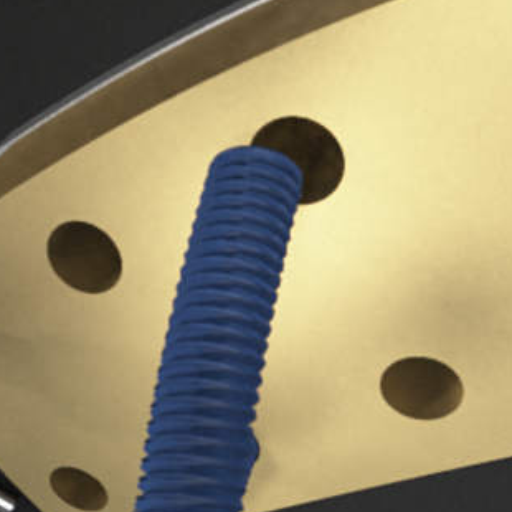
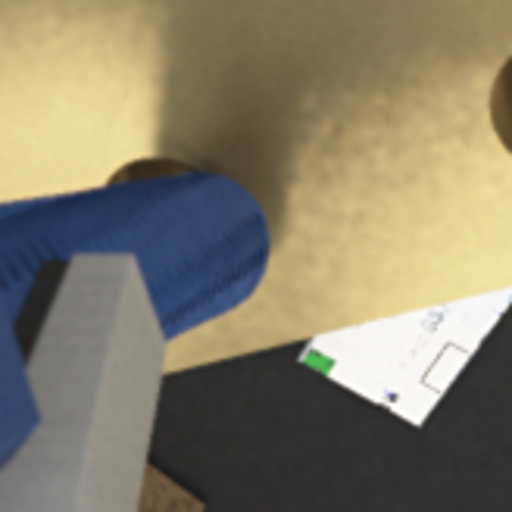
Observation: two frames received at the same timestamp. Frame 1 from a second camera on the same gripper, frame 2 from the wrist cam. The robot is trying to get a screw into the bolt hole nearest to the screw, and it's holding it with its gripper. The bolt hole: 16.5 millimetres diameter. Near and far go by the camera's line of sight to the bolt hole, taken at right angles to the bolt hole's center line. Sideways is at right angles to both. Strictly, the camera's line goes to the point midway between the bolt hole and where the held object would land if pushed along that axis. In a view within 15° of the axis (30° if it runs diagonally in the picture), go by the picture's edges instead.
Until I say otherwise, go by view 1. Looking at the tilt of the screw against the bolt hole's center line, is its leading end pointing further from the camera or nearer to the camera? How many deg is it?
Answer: Nearer, 22°
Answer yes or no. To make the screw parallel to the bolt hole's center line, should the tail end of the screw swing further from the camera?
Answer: No
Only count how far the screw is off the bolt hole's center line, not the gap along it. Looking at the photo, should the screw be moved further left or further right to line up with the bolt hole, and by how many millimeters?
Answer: Further right, 4.5 mm
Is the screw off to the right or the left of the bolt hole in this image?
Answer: The left
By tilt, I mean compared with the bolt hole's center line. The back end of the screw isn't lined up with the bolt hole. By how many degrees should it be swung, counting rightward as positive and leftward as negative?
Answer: -16°
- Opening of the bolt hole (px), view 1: [295, 161]
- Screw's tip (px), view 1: [257, 172]
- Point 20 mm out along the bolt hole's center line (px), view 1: [257, 225]
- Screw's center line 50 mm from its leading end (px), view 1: [193, 477]
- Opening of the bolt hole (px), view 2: [166, 221]
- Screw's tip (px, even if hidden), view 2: [204, 242]
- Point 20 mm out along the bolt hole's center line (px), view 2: [108, 325]
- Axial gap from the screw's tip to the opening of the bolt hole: 3.4 mm
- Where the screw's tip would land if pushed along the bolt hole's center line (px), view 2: [213, 226]
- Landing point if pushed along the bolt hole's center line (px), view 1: [263, 162]
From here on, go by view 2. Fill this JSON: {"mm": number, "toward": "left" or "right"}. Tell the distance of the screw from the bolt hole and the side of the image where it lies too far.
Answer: {"mm": 4.8, "toward": "right"}
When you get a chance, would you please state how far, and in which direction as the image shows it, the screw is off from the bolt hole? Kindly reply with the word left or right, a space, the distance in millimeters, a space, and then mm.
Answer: right 4.8 mm
